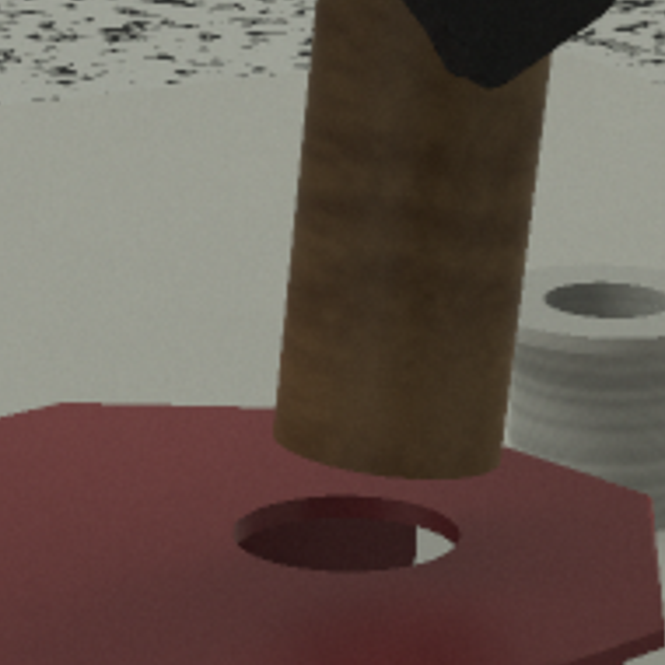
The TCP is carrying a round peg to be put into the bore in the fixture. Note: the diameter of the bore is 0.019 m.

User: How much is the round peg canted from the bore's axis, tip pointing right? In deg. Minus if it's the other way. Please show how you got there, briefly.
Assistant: Tip at (387, 446)
30 mm back along its center line: (429, 73)
If it were straight, that would be at (388, 74)
The difference has a component of 41.1 px right
At about 12.9 px/mm, that's 41.1 / 12.9 = 3.2 mm
Its top leans asin(3.2 / 30) = 6° that way, so its tip points left
Final answer: -6
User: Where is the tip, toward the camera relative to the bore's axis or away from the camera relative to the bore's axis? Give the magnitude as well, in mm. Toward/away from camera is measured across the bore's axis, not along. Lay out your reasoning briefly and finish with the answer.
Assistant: Tip at (387, 446), bore at (346, 532)
Gap along the axis ≈ 9.2 mm
Pushed straight in, it lands at (386, 552)
Its miss has a component of 19.9 px toward the camera
Scale that way ≈ 4.08 px/mm
Offset = 19.9 / 4.08 = 4.9 mm
Final answer: toward, 4.9 mm
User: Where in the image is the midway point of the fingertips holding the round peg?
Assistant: (462, 7)
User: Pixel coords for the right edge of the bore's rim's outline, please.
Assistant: (459, 533)
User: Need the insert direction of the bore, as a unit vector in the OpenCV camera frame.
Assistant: [-0.04, 0.90, 0.44]
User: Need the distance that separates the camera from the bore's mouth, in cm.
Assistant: 29.1 cm
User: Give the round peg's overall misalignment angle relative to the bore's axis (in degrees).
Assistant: 7°
